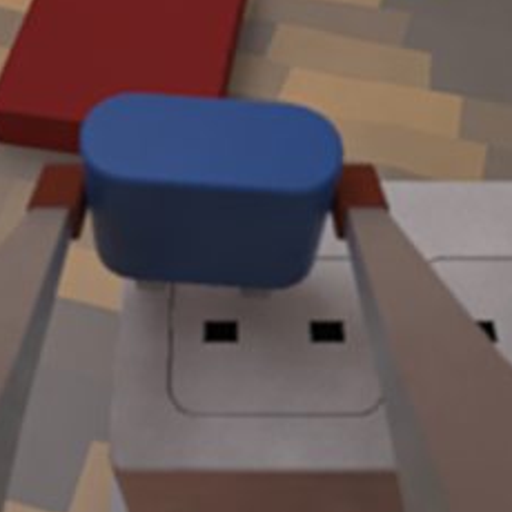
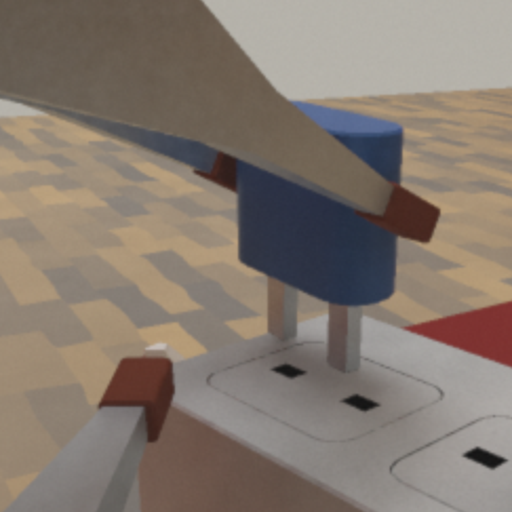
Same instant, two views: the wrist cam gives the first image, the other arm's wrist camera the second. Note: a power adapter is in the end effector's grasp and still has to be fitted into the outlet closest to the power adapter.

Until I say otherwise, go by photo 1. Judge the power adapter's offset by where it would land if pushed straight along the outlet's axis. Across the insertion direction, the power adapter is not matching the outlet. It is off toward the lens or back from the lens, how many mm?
Back from the lens, 9.1 mm.
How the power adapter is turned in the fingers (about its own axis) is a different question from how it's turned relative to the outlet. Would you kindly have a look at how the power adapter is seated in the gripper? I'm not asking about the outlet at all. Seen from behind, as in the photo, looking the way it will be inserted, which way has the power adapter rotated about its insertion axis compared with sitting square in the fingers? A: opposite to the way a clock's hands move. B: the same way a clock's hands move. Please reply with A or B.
B
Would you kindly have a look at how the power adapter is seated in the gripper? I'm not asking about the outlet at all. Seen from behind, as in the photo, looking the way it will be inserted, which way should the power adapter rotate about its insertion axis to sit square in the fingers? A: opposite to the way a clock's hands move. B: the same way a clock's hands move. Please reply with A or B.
A
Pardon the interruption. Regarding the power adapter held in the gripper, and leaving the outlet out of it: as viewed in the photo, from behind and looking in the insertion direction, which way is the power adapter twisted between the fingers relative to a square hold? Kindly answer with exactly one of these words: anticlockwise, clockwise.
clockwise
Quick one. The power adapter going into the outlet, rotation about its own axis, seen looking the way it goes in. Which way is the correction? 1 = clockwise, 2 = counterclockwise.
2
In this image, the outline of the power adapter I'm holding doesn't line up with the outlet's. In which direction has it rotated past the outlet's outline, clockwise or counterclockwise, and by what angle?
Clockwise, 3°.
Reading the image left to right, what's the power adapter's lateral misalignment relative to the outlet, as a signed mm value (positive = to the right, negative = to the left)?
-15.2 mm
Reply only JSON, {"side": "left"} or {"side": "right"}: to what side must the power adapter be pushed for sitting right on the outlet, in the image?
{"side": "right"}
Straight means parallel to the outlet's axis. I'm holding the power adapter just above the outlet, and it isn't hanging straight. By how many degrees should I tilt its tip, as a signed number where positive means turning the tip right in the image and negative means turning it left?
2°
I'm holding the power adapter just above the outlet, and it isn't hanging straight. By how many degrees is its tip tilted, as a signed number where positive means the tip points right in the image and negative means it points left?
-2°
